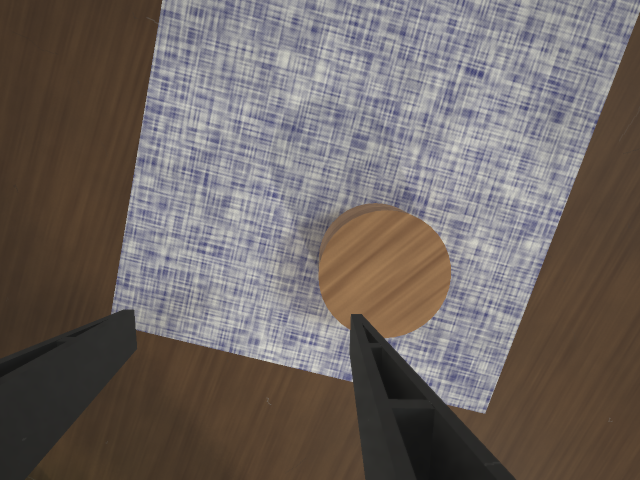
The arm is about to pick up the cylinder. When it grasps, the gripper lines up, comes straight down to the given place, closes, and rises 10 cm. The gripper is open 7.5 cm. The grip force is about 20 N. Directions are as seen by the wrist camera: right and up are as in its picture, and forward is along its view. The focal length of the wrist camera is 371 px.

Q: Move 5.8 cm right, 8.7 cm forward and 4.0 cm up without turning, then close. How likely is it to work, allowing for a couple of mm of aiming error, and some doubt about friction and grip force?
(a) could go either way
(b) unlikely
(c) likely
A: a
